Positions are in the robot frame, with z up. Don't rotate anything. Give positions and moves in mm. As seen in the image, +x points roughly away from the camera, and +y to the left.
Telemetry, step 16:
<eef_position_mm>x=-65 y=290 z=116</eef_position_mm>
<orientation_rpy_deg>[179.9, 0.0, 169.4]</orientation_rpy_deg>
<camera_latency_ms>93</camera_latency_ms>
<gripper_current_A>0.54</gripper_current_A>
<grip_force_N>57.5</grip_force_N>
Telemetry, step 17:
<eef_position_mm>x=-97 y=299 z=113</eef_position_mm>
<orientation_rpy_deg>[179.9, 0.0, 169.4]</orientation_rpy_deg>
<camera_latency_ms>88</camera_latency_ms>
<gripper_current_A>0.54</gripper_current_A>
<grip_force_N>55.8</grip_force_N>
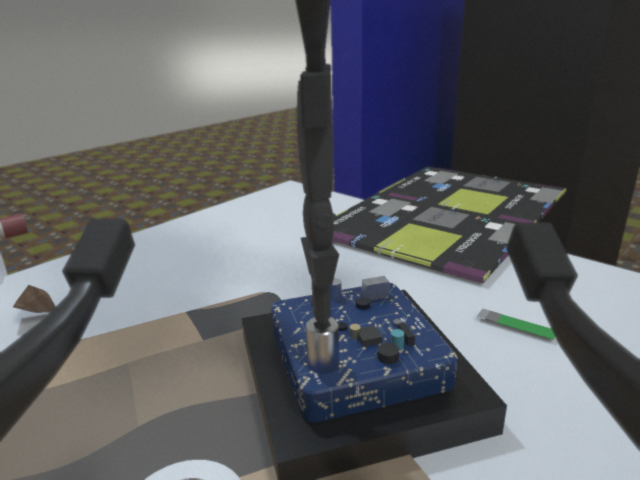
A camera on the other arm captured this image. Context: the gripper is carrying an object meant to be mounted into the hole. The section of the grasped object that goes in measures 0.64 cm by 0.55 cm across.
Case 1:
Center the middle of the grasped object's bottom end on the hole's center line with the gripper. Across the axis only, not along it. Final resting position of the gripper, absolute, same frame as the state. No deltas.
x=-97 y=299 z=113
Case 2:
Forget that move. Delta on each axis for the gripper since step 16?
x=-32 y=9 z=-3
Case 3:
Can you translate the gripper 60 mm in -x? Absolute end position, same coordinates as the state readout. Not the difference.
x=-157 y=299 z=113
